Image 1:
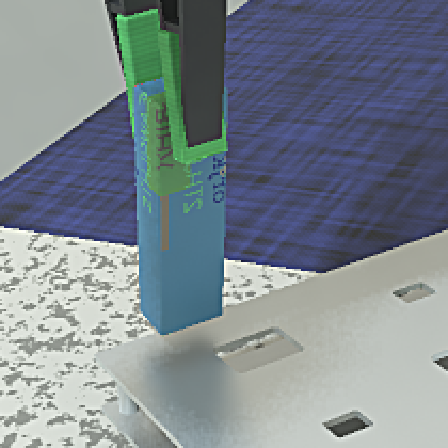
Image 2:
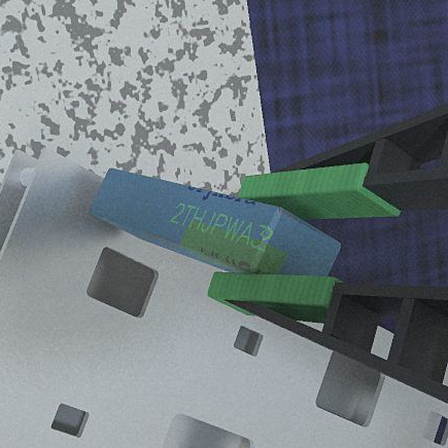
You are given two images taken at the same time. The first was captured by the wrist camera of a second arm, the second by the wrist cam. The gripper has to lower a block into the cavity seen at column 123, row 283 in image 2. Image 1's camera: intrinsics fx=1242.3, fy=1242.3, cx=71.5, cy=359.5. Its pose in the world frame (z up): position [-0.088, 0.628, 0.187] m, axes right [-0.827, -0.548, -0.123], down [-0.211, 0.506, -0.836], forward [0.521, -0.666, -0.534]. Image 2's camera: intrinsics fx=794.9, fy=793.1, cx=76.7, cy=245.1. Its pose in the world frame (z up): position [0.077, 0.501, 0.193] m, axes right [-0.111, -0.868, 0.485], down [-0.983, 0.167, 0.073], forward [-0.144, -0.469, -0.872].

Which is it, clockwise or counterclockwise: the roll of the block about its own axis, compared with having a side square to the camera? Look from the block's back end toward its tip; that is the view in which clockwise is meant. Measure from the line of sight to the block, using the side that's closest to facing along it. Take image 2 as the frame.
Clockwise

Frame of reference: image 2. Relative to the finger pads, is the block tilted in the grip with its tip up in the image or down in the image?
Up

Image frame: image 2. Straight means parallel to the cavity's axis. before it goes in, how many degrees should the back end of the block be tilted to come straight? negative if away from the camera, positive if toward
-2°

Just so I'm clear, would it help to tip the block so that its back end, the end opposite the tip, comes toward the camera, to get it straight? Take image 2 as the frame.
No

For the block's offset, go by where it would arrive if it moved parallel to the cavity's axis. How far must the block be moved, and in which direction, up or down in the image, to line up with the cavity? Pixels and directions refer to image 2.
20.3 mm down

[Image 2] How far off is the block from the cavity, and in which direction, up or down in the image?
20.3 mm up

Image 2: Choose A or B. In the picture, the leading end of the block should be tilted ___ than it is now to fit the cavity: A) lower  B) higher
A

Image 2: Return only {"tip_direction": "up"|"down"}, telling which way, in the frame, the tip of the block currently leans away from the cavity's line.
{"tip_direction": "up"}

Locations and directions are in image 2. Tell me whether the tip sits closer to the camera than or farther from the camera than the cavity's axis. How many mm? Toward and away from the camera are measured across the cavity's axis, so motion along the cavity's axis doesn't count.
Closer, 6.4 mm

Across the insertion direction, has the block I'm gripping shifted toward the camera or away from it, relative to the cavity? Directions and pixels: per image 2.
It has shifted toward the camera.
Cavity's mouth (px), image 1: (258, 349)
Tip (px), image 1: (181, 314)
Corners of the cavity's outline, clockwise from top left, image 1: (210, 349), (276, 325), (306, 349), (239, 374)
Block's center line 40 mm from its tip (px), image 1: (180, 179)
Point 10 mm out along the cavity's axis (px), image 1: (256, 315)
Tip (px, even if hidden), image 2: (125, 203)
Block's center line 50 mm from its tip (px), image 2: (250, 242)
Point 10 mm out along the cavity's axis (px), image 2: (144, 287)
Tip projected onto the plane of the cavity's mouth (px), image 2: (113, 203)
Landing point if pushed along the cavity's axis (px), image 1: (182, 333)

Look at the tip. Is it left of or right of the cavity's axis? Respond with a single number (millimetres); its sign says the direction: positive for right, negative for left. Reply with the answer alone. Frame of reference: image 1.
-18.7
